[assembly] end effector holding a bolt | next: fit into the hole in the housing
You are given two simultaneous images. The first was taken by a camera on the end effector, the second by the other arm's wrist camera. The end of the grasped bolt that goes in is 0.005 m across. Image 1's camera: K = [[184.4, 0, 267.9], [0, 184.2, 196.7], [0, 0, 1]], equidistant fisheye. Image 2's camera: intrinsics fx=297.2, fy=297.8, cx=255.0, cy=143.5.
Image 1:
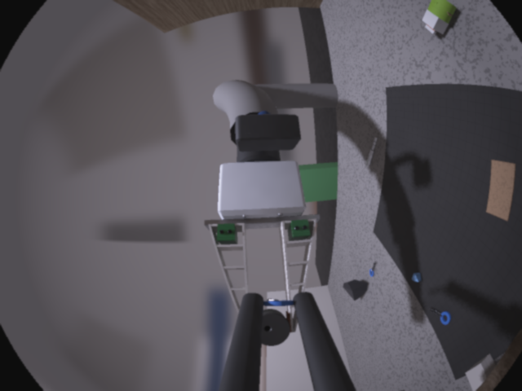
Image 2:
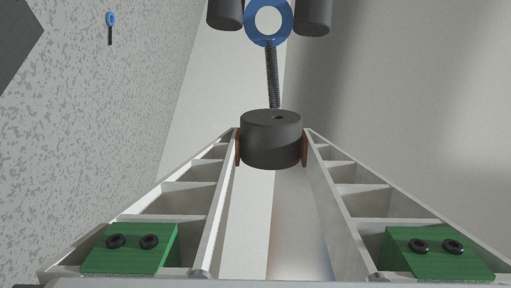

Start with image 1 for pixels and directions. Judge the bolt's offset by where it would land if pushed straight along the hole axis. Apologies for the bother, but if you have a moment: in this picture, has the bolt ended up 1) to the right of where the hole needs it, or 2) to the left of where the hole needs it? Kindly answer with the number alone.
1
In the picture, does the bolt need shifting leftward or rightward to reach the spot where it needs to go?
It needs shifting leftward.
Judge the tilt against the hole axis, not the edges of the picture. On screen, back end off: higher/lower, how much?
Higher, 5°
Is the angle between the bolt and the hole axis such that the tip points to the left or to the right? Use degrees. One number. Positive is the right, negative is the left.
-6
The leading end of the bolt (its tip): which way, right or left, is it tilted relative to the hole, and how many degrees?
Left, 6°
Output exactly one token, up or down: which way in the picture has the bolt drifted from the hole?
up
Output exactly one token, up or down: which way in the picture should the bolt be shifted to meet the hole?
down
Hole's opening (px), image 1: (267, 328)
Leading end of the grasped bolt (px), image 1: (269, 301)
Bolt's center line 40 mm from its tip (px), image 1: (280, 303)
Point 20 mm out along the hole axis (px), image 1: (269, 335)
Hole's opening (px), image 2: (277, 117)
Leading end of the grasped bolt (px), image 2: (275, 107)
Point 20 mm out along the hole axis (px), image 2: (279, 77)
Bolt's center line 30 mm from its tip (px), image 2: (269, 31)
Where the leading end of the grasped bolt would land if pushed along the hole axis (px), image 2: (274, 134)
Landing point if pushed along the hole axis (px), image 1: (268, 299)
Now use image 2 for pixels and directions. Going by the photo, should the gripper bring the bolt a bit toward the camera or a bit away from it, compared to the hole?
A bit away from the camera, 26.9 mm.
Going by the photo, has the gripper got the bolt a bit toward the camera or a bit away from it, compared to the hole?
A bit toward the camera, 26.9 mm.
